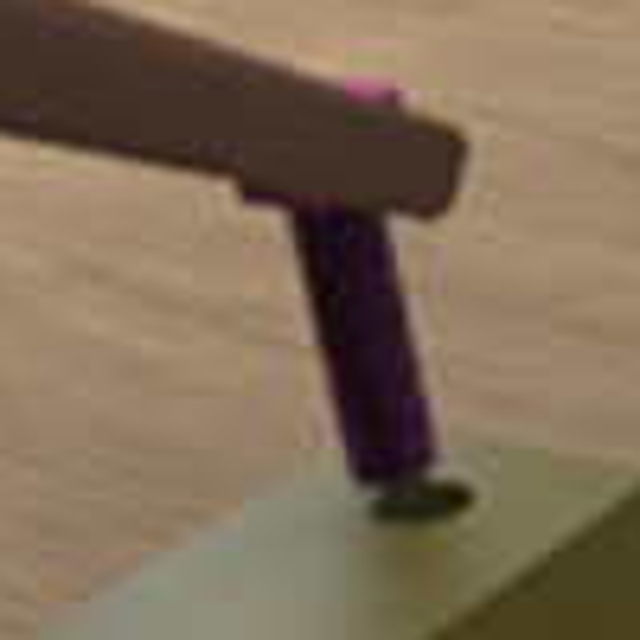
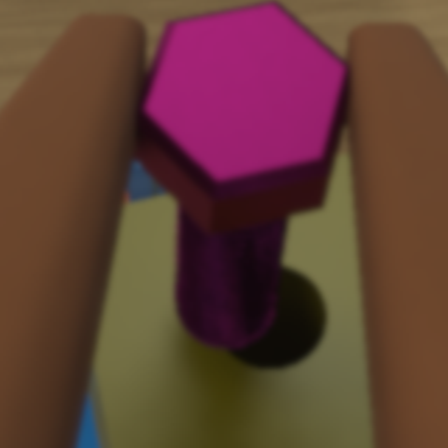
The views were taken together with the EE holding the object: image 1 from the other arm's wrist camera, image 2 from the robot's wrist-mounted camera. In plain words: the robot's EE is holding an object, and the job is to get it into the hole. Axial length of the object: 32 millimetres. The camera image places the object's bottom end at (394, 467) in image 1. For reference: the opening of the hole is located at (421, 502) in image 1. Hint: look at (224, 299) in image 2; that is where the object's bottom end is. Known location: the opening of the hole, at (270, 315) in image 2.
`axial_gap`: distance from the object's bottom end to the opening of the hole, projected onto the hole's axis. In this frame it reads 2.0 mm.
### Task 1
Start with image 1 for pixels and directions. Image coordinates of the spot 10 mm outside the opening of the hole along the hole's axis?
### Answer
(405, 388)
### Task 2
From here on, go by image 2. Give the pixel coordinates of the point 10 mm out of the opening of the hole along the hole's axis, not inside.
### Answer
(274, 246)
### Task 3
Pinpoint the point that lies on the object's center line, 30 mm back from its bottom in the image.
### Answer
(245, 102)
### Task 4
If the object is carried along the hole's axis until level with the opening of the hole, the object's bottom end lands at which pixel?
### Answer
(224, 313)
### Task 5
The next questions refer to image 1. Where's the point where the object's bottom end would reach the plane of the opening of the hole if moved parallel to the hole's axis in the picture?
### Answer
(398, 490)
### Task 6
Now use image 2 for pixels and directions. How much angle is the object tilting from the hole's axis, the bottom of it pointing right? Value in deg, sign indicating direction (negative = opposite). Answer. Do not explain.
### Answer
-2
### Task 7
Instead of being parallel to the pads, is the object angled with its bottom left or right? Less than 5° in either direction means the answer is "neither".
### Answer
neither
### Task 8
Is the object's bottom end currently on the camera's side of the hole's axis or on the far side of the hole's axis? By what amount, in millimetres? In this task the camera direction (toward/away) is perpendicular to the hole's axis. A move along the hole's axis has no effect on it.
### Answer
0 mm
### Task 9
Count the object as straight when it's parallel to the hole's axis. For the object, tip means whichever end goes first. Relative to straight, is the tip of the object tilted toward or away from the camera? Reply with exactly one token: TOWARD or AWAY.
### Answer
AWAY
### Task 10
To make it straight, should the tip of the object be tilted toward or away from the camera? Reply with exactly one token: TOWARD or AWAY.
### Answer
TOWARD
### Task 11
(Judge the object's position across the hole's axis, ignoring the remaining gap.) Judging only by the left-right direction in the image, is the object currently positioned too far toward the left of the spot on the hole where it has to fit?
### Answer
Yes
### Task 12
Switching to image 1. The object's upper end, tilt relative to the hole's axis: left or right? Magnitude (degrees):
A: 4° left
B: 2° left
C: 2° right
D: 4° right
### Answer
A
